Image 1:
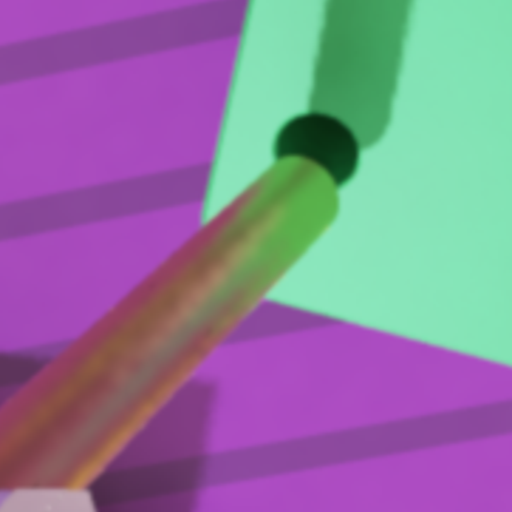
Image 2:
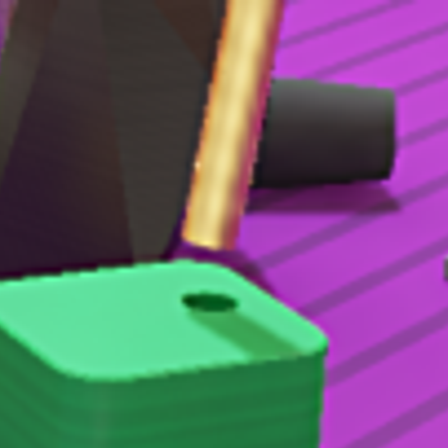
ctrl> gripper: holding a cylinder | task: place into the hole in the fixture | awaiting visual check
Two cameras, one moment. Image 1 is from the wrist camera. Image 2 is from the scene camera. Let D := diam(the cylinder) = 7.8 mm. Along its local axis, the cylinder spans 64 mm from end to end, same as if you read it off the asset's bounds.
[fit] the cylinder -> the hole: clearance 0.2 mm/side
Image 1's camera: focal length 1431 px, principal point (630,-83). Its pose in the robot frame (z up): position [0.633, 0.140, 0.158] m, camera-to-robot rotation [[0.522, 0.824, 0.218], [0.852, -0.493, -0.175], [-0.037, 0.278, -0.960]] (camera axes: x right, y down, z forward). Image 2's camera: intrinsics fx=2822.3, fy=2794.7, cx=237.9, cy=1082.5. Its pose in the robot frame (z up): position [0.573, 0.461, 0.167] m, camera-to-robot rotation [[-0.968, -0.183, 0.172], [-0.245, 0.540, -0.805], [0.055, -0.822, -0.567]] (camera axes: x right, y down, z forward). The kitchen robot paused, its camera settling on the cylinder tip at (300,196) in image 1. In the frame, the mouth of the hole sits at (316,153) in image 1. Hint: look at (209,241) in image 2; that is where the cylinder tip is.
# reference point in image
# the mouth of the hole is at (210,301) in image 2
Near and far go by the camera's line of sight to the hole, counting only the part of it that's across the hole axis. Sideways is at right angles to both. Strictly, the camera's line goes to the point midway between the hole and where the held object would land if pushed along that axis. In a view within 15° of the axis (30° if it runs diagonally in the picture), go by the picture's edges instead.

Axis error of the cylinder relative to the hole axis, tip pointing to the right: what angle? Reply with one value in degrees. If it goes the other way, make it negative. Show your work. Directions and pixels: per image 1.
Tip at (300,196)
30 mm back along its center line: (110,381)
If it were straight, that would be at (191,393)
The difference has a component of 76.4 px to the left
At about 14.17 px/mm, that's 76.4 / 14.17 = 5.4 mm
Its tail end leans asin(5.4 / 30) = 10° that way, so its tip points to the right
=> +10
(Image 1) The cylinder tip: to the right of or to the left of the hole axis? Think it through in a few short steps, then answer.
Tip at (300,196), hole at (316,153)
Gap along the axis ≈ 8.7 mm
Pushed straight in, it lands at (323,154)
Its miss has a component of 6.6 px to the right
Scale that way ≈ 10.38 px/mm
Offset = 6.6 / 10.38 = 0.6 mm
=> right
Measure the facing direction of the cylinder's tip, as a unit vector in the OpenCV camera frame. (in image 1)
[0.24, -0.26, 0.94]
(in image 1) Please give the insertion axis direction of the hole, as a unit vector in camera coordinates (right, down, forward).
[0.04, -0.28, 0.96]
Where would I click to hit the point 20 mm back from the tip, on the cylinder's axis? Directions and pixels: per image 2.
(238,96)
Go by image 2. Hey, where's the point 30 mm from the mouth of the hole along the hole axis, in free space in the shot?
(220,86)
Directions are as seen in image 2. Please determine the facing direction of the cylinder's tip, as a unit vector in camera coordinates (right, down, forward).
[-0.21, 0.87, 0.44]
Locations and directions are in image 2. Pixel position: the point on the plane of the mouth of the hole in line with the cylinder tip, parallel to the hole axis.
(206,301)
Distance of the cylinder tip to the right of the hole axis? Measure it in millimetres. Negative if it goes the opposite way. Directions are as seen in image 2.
-0.6
